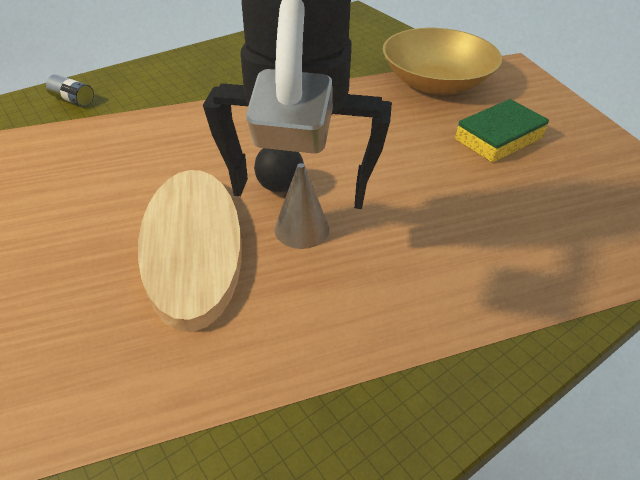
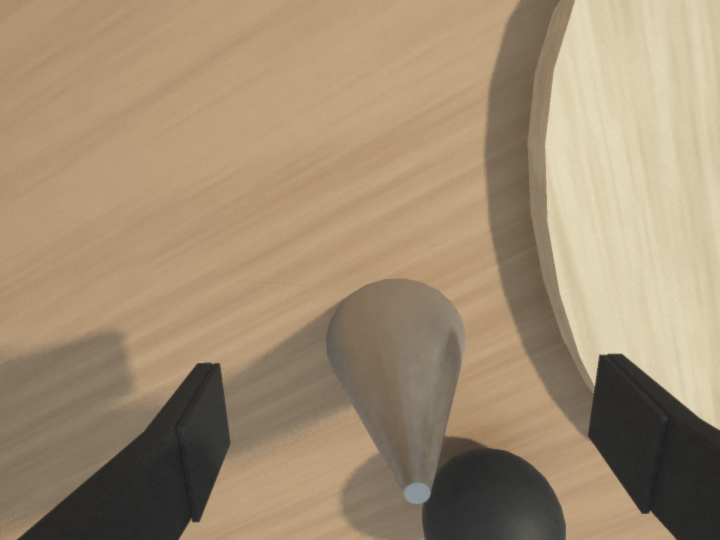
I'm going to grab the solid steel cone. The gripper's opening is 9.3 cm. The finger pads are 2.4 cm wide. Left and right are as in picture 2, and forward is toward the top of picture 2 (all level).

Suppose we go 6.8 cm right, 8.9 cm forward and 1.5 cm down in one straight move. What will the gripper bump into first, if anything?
Nothing
